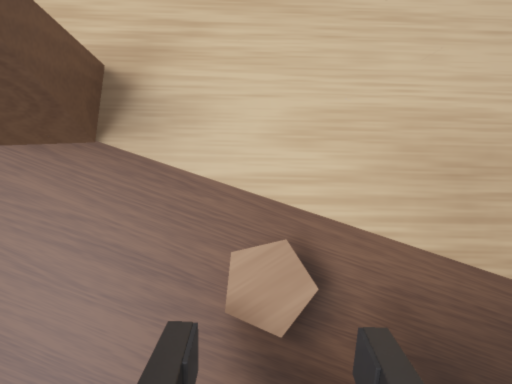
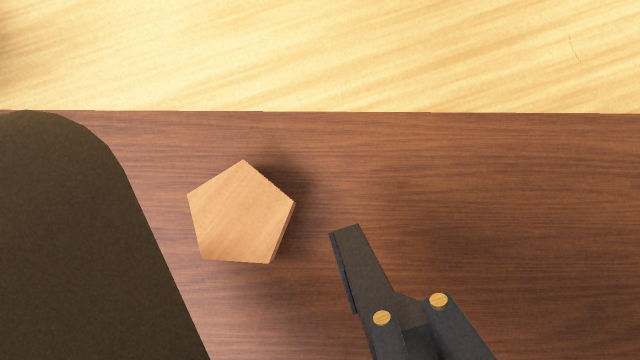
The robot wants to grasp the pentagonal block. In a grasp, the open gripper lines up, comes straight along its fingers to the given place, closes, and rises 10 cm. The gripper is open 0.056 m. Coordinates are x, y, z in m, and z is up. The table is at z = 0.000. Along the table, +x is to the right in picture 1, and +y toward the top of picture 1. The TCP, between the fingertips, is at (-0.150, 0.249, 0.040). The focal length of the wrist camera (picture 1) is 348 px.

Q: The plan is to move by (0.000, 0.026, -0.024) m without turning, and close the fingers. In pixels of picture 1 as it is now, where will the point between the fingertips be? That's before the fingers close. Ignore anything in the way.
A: (271, 280)

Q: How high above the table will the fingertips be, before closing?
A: 0.017 m

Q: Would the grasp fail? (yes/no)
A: no

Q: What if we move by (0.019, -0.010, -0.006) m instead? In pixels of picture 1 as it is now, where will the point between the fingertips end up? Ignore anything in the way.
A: (329, 376)

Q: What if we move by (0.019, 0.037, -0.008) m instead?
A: (320, 250)

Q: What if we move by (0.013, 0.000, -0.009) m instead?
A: (308, 346)

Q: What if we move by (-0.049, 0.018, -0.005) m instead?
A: (150, 296)
